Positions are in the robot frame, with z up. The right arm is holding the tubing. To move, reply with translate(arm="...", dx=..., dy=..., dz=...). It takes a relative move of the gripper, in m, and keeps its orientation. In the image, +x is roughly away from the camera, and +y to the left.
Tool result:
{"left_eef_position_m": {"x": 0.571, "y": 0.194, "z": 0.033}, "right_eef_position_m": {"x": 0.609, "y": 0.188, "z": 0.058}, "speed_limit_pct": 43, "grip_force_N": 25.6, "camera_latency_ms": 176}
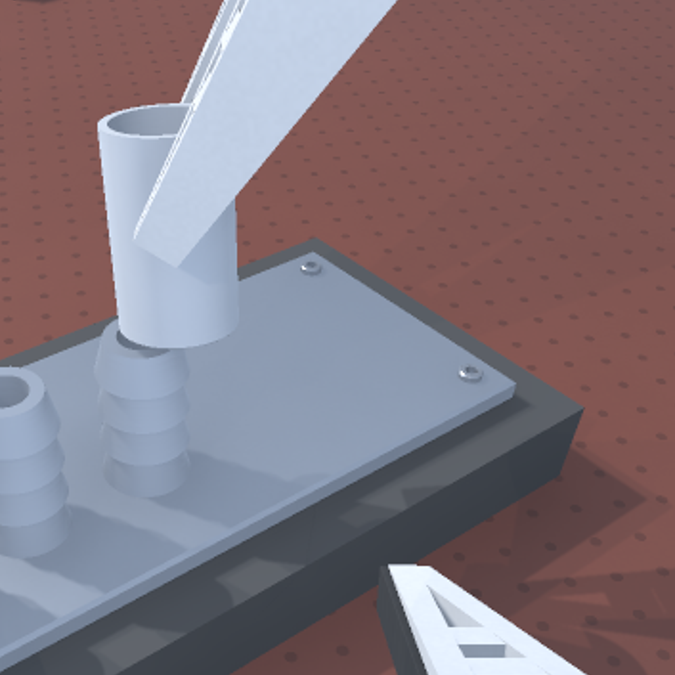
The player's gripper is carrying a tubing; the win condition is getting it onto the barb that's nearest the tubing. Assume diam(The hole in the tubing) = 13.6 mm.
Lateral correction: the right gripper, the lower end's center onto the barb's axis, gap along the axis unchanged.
translate(arm="right", dx=0.000, dy=0.005, dz=0.000)
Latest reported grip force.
25.6 N
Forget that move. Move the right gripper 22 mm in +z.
translate(arm="right", dx=0.000, dy=0.000, dz=0.022)
